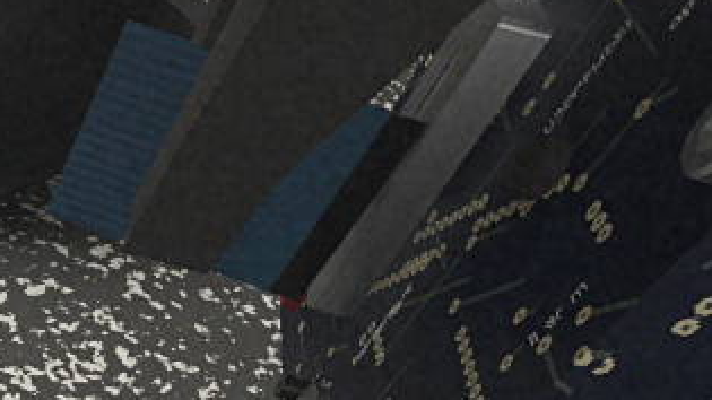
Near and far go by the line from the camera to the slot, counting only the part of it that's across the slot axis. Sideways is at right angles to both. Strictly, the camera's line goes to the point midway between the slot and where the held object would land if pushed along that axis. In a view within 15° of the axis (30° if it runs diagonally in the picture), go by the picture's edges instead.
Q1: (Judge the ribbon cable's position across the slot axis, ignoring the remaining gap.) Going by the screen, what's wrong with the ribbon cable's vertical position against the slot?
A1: It's low
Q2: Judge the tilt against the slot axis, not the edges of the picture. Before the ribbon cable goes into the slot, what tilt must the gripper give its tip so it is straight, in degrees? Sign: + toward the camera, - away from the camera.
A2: +2°
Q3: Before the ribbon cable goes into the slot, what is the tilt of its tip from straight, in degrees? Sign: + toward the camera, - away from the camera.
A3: -2°
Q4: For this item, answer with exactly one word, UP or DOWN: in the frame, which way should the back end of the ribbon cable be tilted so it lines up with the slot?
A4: DOWN
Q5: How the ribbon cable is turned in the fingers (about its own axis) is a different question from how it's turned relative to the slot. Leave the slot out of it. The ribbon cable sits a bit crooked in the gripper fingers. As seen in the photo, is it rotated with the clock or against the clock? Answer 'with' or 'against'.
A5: against
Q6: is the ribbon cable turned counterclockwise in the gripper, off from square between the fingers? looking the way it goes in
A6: yes
